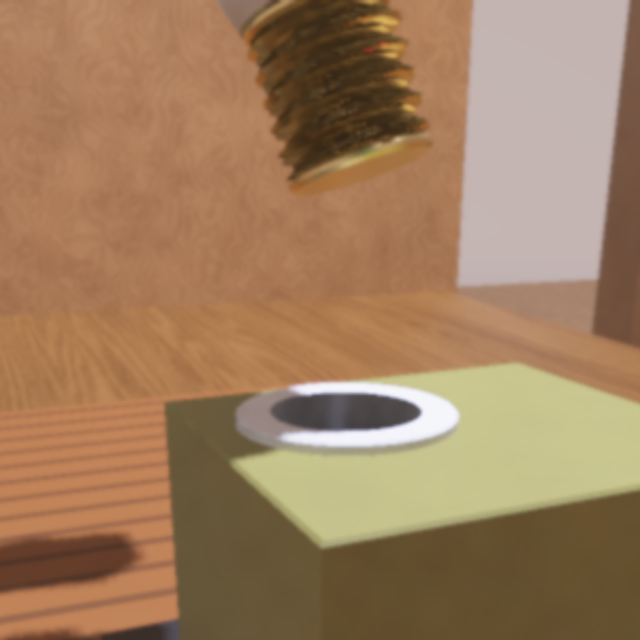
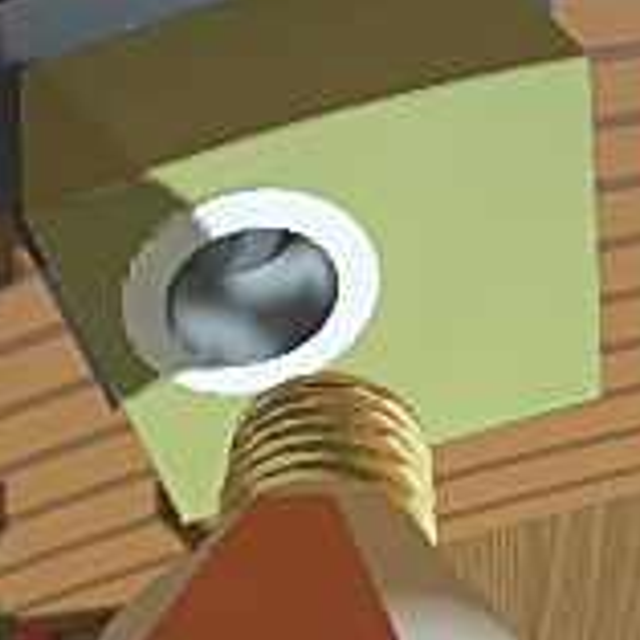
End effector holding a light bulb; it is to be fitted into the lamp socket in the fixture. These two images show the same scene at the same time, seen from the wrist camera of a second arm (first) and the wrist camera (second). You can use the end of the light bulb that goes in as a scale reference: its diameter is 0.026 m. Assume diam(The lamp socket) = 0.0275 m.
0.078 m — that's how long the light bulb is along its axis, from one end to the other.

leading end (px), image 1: (362, 172)
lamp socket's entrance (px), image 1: (346, 410)
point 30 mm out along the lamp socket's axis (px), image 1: (348, 235)
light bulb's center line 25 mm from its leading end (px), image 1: (318, 16)
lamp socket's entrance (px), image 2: (253, 299)
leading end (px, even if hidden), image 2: (330, 452)
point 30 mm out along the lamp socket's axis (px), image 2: (291, 425)
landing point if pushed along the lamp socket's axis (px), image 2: (272, 278)
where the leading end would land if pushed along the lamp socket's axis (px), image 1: (358, 404)

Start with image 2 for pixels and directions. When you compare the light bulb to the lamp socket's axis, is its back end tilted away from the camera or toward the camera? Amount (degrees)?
toward, 16°

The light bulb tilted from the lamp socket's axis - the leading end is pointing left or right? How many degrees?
right, 12°

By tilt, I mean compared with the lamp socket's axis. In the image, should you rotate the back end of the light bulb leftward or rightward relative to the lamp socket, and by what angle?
Rightward, 12°

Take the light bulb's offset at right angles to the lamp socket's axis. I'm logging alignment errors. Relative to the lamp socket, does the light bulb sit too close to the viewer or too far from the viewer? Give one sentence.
It sits too close to the viewer.

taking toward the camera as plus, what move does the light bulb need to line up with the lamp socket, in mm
-3 mm

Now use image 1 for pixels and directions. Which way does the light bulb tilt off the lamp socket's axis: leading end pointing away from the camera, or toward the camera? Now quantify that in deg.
toward, 9°
